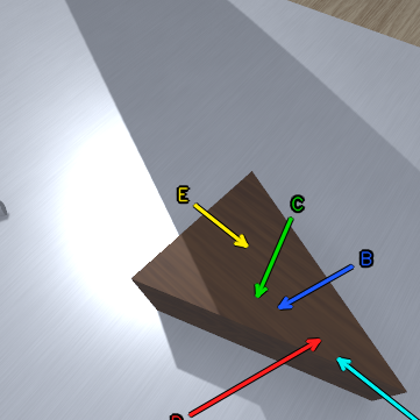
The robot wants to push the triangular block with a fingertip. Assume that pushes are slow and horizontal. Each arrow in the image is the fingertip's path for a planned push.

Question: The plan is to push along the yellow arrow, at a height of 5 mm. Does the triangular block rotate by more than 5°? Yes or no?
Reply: Yes
